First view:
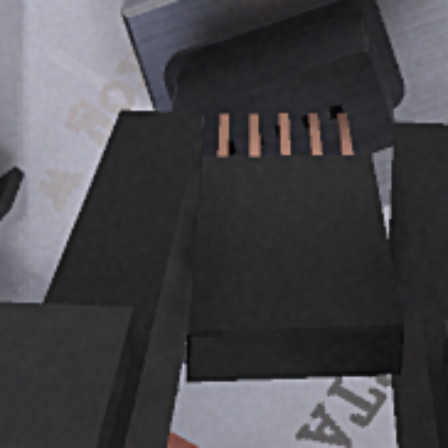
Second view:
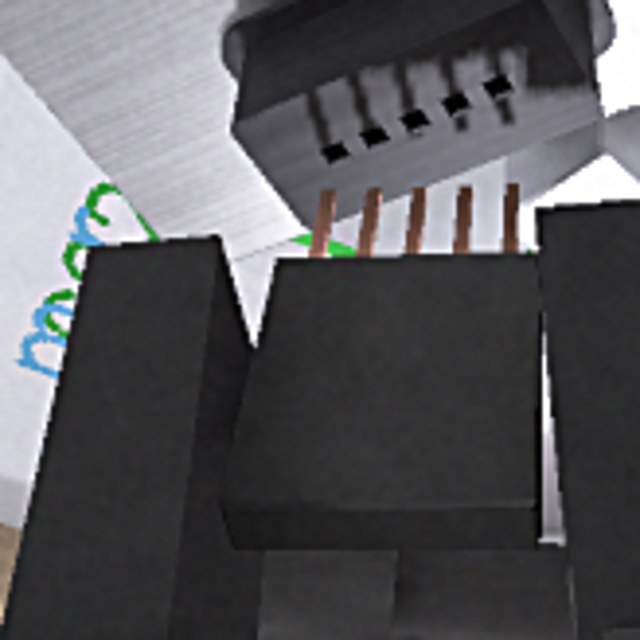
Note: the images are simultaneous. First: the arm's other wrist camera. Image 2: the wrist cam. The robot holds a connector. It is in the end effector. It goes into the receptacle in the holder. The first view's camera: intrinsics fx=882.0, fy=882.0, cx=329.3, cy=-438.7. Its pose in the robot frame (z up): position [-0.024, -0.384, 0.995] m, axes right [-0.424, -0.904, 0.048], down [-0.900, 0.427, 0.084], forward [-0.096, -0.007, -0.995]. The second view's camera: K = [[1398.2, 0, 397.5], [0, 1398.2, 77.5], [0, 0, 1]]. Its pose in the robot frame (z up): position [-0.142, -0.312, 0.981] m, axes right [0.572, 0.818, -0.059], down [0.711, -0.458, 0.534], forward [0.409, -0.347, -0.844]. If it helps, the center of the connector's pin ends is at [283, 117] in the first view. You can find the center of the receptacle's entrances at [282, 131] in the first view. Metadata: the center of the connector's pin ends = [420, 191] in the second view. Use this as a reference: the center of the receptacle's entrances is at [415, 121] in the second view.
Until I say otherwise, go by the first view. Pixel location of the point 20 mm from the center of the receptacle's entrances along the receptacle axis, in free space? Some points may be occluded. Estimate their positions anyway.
[275, 260]
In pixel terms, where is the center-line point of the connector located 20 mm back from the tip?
[290, 255]
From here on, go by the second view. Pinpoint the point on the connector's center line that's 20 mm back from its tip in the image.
[395, 392]
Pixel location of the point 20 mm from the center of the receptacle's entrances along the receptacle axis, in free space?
[413, 314]
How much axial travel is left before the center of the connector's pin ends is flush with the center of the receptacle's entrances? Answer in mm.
3.6 mm
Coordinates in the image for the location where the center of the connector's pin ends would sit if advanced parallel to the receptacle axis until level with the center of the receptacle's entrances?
[420, 161]
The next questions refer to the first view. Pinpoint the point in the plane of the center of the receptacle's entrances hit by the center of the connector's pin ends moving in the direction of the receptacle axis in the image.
[284, 99]
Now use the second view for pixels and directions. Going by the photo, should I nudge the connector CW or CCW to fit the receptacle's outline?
Nudge it 21° CCW.
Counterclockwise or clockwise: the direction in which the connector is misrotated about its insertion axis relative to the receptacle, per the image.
clockwise
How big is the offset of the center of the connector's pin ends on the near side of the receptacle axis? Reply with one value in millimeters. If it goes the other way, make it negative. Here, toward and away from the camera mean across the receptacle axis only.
-4.0
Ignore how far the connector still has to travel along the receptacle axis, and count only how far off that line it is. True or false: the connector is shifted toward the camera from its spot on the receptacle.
False
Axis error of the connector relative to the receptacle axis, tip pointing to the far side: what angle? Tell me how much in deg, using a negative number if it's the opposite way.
1
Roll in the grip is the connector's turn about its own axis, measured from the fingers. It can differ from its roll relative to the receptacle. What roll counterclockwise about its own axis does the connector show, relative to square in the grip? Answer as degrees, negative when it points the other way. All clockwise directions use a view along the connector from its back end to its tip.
0
